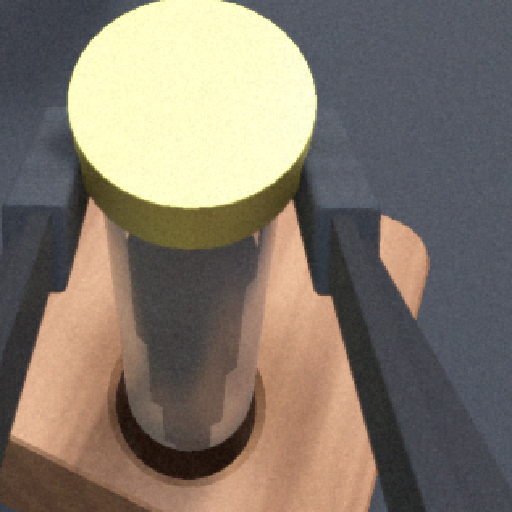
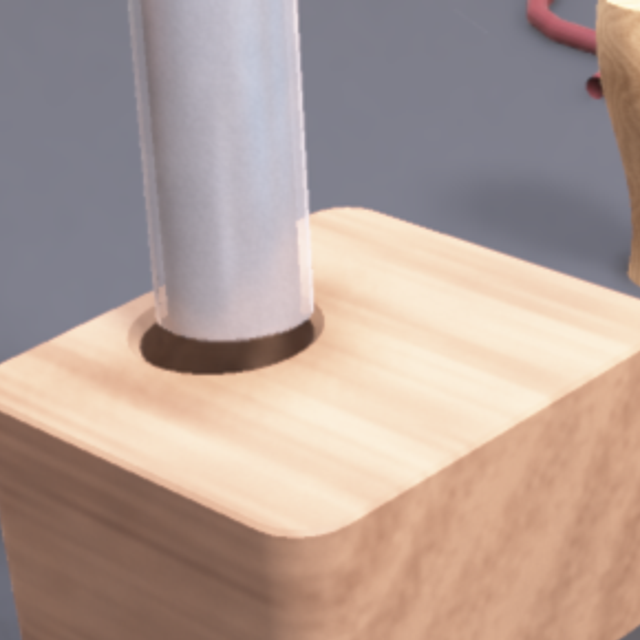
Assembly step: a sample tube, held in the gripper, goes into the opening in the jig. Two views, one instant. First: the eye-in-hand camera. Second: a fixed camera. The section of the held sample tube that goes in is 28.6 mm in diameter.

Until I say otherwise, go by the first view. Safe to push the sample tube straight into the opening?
No. Tilt the sample tube's rear end 5° to the right and 3° away from the viewer, pivoting on its tip. Move the sample tube 2 mm toward the viewer. Then push it straight in.
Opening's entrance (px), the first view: x=187, y=398
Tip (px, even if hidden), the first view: x=189, y=383
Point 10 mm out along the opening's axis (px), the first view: x=192, y=382
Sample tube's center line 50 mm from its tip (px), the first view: x=190, y=292
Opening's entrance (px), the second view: x=226, y=328
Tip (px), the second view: x=235, y=316
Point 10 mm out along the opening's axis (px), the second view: x=220, y=278
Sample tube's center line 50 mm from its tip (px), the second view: x=215, y=41
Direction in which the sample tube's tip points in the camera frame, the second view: [0.04, 0.89, 0.46]
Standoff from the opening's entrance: 3 mm
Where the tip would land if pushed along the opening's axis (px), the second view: x=236, y=330
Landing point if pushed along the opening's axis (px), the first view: x=188, y=387
